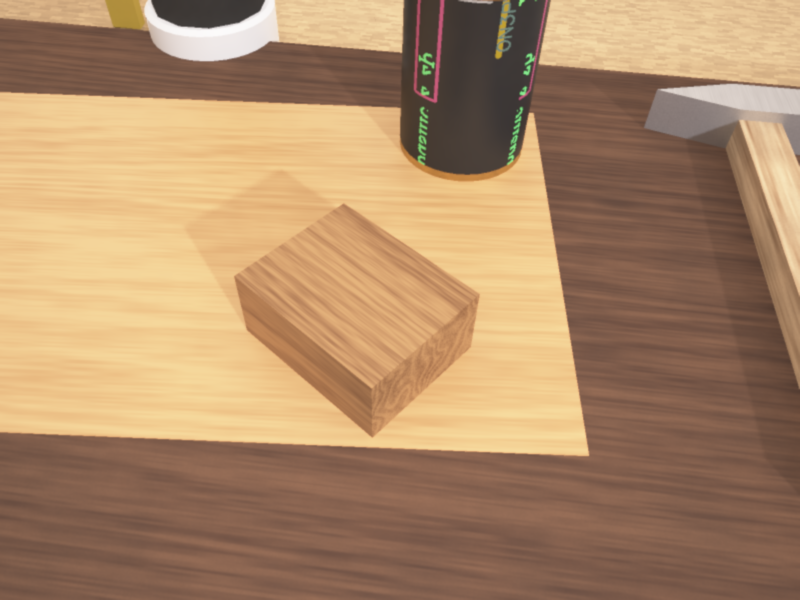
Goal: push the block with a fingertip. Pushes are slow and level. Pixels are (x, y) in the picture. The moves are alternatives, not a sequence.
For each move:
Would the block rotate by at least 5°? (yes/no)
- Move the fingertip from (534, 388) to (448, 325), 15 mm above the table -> yes
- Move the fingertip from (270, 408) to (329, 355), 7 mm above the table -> no
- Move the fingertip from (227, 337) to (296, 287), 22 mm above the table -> yes
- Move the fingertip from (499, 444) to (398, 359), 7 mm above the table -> no
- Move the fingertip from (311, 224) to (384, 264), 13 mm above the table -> yes
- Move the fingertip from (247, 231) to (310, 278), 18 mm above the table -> no
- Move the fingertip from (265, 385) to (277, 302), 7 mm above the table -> yes
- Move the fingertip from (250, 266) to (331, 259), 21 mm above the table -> yes
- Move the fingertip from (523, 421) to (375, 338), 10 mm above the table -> no
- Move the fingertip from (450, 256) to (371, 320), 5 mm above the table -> no
